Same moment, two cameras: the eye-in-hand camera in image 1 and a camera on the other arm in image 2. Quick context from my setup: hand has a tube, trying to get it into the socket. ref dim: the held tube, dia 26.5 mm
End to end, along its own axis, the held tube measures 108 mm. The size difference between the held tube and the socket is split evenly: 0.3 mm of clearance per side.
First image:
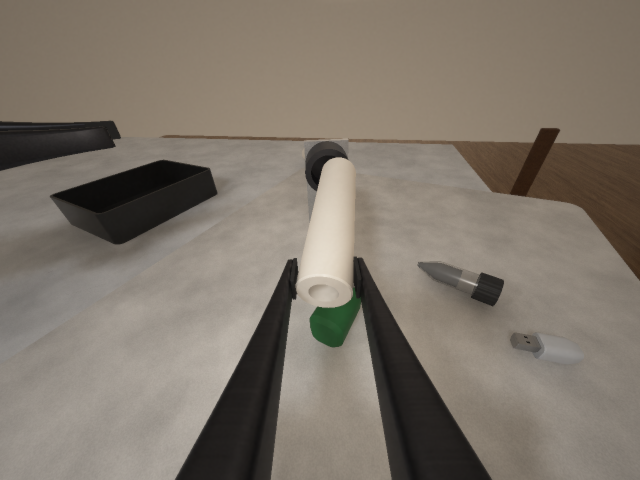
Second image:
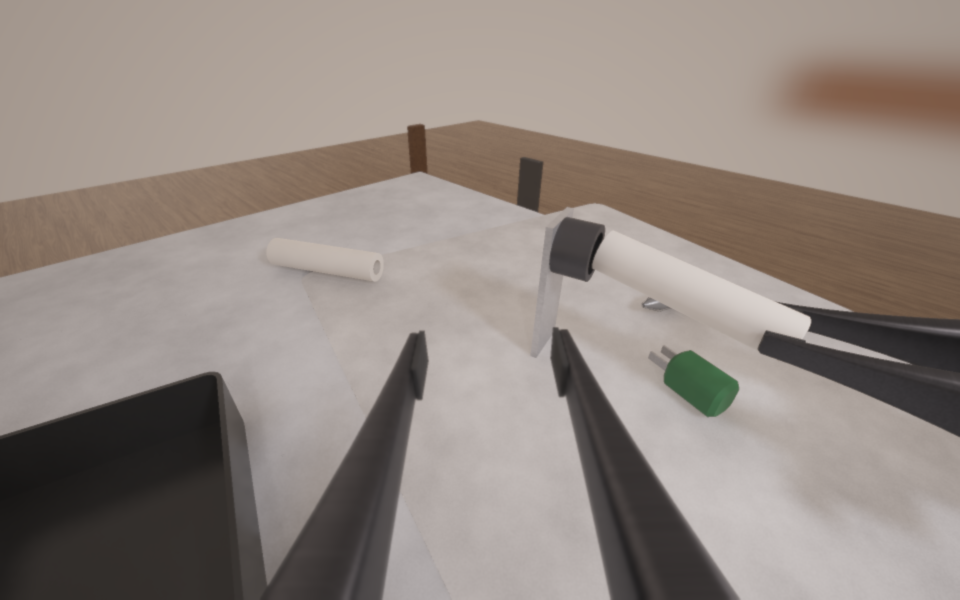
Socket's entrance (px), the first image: [328, 172]
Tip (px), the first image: [338, 173]
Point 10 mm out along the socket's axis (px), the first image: [329, 177]
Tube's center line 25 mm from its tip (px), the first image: [336, 191]
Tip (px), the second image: [603, 250]
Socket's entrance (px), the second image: [595, 253]
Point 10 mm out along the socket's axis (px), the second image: [611, 257]
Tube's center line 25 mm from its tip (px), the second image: [641, 267]
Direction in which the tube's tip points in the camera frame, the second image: [-0.77, -0.48, 0.43]
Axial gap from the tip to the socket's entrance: 2.9 mm
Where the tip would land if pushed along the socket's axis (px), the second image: [599, 249]
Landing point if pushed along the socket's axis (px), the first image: [338, 172]
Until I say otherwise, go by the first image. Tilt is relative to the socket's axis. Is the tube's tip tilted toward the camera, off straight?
Yes.
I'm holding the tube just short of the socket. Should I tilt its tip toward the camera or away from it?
Away from the camera.
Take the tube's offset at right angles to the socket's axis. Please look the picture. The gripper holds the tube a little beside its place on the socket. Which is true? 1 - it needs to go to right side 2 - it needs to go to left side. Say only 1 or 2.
2
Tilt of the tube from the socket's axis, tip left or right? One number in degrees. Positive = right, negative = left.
10.4
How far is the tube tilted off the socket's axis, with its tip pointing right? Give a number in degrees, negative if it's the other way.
10.4
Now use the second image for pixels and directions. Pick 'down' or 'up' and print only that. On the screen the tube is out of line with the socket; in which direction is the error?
up
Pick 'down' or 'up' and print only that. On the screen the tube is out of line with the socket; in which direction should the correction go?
down
